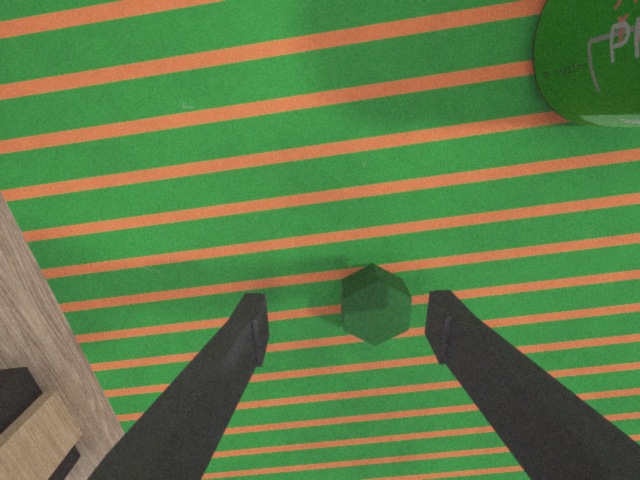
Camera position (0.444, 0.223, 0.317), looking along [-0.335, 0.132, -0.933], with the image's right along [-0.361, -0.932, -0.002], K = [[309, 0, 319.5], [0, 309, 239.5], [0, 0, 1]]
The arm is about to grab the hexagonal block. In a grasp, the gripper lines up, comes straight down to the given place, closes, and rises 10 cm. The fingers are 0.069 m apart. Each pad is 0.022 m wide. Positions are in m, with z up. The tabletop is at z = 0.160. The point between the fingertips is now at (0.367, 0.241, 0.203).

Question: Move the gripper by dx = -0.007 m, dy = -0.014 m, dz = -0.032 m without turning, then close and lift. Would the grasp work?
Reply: Yes
